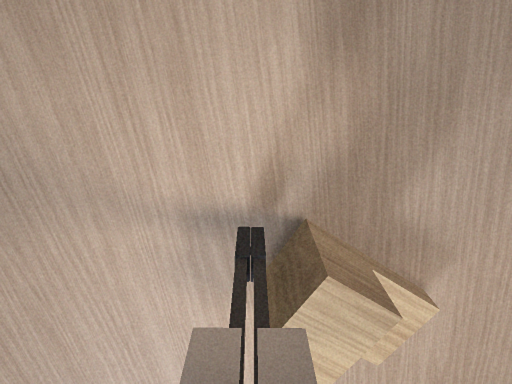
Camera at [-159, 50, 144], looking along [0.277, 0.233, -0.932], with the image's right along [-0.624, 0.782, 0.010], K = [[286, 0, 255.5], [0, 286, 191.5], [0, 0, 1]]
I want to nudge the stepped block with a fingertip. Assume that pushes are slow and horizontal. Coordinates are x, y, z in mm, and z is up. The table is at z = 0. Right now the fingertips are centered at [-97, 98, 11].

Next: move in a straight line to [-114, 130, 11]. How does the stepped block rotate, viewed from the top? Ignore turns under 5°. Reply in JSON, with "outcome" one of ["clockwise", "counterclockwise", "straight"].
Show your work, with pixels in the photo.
The push goes from [250, 238] to [316, 248].
In the photo, it goes mostly right.
The center of mass is at [333, 302]. Projected to the push's height, it's at [328, 290].
The push's line passes above the center of mass.
Pushing right, above the center of mass, turns it clockwise.
Answer: {"outcome": "clockwise"}
